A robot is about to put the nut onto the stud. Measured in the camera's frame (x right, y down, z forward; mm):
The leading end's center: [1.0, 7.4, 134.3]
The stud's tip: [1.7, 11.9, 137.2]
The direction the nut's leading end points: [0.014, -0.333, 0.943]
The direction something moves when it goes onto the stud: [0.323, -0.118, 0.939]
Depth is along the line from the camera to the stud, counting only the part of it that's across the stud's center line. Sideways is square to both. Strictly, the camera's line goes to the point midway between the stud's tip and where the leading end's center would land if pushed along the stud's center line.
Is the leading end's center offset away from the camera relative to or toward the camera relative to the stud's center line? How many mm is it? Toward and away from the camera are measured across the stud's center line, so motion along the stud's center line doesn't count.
3 mm toward

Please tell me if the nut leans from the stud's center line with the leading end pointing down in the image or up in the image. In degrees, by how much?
20 degrees up

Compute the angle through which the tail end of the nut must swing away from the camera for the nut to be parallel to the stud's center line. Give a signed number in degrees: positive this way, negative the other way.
9

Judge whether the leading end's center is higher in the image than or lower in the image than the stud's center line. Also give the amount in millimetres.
4 mm higher
